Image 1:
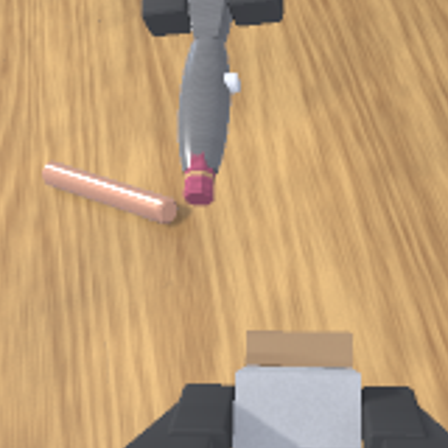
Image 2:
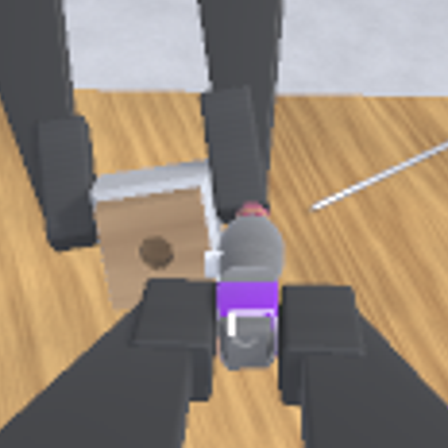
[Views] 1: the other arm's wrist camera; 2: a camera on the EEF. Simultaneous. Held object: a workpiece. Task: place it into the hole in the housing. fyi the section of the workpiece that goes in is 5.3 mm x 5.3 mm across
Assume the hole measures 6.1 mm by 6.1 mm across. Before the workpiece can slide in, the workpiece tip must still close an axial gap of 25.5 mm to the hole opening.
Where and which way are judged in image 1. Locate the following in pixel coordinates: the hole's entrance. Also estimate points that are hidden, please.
(300, 349)

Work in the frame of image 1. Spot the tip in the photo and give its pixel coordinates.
(198, 199)

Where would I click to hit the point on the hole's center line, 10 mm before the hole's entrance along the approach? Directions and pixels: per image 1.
(302, 301)

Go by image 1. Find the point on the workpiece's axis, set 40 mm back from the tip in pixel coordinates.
(209, 18)

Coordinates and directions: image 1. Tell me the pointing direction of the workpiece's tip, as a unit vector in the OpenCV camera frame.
[-0.03, 0.96, -0.28]

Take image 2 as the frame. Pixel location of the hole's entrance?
(155, 253)

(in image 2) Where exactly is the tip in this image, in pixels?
(252, 218)

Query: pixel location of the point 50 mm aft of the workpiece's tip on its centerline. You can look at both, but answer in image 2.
(247, 320)

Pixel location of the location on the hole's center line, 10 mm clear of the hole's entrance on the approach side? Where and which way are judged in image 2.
(151, 270)

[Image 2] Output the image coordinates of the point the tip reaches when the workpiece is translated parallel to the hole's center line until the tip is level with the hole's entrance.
(253, 180)

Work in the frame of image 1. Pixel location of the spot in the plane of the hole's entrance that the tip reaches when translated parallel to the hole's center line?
(190, 327)

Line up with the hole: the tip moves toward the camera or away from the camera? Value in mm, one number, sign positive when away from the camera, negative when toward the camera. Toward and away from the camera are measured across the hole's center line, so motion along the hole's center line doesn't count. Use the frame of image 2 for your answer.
16.4

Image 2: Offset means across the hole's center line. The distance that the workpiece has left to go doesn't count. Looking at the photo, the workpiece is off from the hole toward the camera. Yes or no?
Yes

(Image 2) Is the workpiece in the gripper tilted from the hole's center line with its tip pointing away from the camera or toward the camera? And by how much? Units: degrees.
0 degrees
